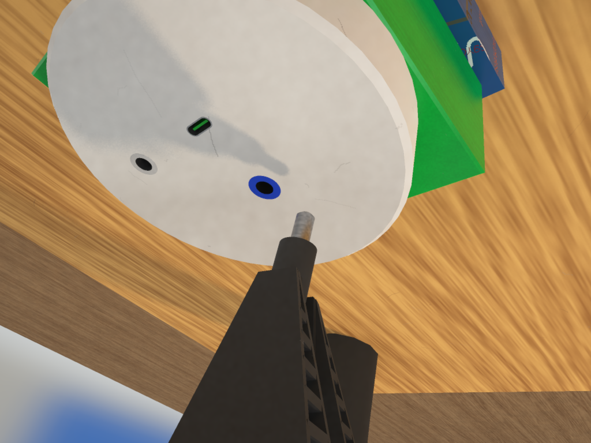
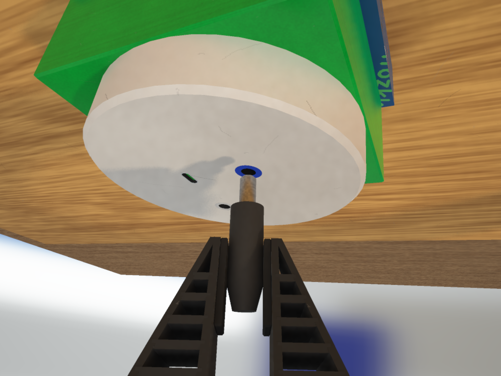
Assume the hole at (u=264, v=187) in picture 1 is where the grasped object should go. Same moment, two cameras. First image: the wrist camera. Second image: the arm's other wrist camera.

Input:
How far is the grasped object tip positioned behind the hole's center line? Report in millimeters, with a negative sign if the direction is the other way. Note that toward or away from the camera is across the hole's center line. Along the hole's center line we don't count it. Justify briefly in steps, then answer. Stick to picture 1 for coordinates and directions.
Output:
Picture 1: tip at (306, 215), hole at (264, 187)
Picture 2: tip at (248, 177), hole at (248, 171)
Let g be the gap along the axis, d the offset away from picture 1's camera, and s the offset to the right in picture 1
s ≈ 14.6 mm
In picture 1 it looks 2.8 mm out along the axis: 0.77 g + 0.64 d - 0.04 s = 2.8
In picture 2 it looks 0.2 mm across the axis (right is positive): 0.9 d + 0.43 s = 0.2
Solving: g = 10.0 mm, d = -6.8 mm
So: -6.8
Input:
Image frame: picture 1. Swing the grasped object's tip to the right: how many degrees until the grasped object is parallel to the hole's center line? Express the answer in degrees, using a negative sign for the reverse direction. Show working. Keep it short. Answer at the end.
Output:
Tip at (306, 215)
10 mm back along its center line: (298, 244)
If it were straight, that would be at (298, 242)
The difference has a component of 1.7 px to the right
At about 3.59 px/mm, that's 1.7 / 3.59 = 0.5 mm
Its tail end leans asin(0.5 / 10) = 3° that way, so its tip points to the left
So: 3
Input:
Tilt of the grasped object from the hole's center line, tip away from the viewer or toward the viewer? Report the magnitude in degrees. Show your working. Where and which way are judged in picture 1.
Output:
Tip at (306, 215)
10 mm back along its center line: (298, 244)
If it were straight, that would be at (298, 242)
The difference has a component of 1.7 px away from the viewer
At about 2.04 px/mm, that's 1.7 / 2.04 = 0.8 mm
Its tail end leans asin(0.8 / 10) = 5° that way, so its tip points toward the viewer
So: Toward, 5°
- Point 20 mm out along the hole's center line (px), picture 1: (244, 237)
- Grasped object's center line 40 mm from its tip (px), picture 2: (244, 300)
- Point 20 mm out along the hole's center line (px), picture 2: (241, 220)
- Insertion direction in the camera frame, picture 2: [0.12, -0.90, 0.43]
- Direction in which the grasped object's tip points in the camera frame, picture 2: [0.02, -0.90, 0.43]
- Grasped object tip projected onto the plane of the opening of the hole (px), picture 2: (251, 151)
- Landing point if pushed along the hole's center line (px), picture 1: (313, 189)
